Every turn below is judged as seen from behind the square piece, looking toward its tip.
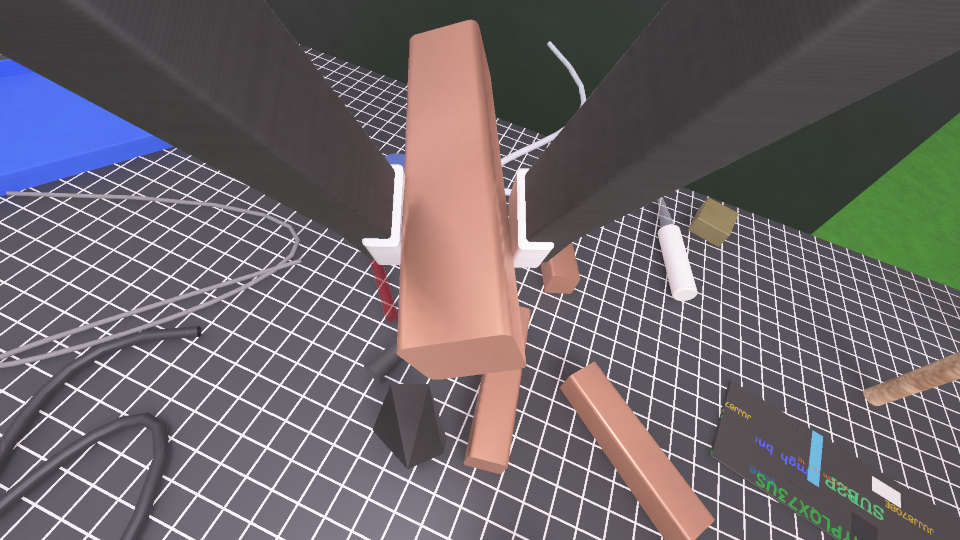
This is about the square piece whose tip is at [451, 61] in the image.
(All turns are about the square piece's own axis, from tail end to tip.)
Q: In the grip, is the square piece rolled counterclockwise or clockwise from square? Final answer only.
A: Counterclockwise
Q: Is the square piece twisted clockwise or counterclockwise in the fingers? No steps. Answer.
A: Counterclockwise
